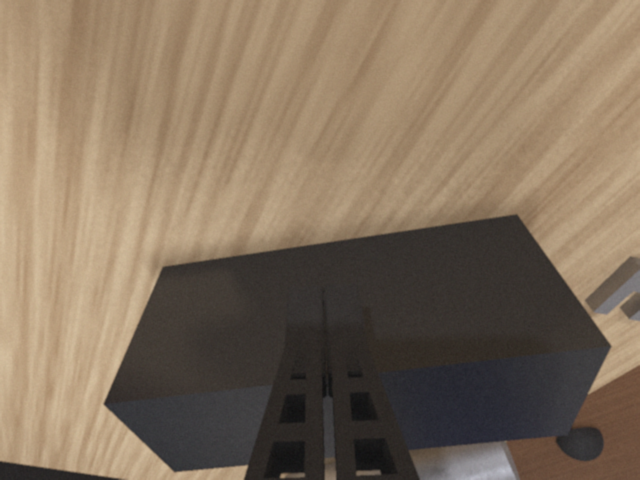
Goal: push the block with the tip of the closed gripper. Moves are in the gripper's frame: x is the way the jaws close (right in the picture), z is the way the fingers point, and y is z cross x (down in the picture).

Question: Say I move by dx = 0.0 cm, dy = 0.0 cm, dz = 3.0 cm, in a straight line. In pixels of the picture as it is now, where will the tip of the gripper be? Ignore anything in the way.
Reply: [321, 228]

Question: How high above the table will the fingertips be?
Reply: 3.1 cm

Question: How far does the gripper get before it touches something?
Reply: All the way

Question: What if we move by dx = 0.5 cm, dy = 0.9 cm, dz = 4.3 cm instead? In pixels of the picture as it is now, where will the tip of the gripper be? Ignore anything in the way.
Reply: [334, 225]

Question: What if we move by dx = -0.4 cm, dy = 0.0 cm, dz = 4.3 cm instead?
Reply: [308, 206]

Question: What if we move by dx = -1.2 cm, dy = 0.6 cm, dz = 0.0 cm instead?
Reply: [281, 313]

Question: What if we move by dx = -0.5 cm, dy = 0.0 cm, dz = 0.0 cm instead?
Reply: [303, 298]

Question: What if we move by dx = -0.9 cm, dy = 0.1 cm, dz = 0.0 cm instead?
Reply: [289, 300]

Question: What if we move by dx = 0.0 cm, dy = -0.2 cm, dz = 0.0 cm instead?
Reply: [323, 293]

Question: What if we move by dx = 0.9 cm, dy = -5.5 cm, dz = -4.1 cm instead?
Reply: [418, 217]
